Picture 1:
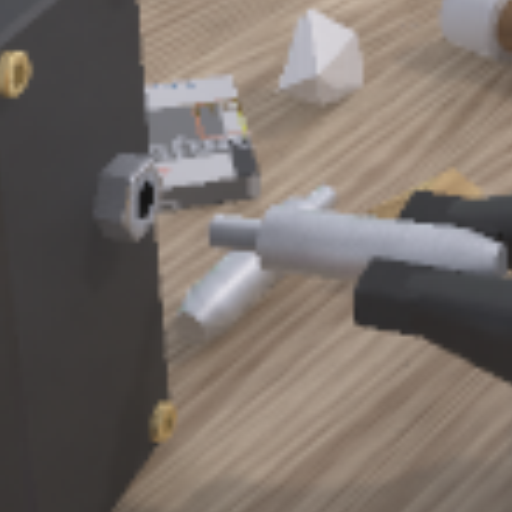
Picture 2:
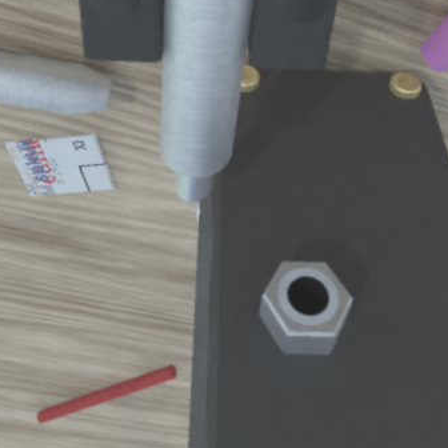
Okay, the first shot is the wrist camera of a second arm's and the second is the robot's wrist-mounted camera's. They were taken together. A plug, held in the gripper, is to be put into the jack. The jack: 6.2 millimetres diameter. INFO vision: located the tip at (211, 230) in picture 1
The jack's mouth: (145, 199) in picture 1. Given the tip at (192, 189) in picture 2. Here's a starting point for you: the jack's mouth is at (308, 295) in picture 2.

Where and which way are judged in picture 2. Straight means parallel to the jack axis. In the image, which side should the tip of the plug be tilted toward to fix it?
Right
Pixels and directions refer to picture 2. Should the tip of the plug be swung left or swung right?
It should be swung right.
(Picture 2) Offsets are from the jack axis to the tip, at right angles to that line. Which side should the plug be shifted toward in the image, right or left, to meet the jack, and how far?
Right, 19.5 mm
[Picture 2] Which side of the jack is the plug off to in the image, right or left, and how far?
Left, 19.5 mm
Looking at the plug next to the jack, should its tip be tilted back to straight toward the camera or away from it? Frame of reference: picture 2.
Its tip should be tilted back toward the camera.
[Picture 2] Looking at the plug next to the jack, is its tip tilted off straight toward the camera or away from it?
Its tip is tilted off away from the camera.
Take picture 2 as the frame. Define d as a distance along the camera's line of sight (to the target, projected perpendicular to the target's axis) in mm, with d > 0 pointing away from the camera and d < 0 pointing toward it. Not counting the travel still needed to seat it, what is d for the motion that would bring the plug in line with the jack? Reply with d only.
-13.9
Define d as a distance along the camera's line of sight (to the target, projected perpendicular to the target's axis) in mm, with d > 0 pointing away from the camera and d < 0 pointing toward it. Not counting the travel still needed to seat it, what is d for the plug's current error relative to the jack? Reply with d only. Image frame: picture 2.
13.9
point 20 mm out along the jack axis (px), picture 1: (262, 218)
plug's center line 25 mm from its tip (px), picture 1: (347, 247)
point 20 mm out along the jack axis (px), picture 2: (328, 212)
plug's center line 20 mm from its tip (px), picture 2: (199, 108)
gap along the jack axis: 2.2 mm
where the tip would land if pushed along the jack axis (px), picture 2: (192, 198)
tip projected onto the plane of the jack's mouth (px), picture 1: (199, 228)
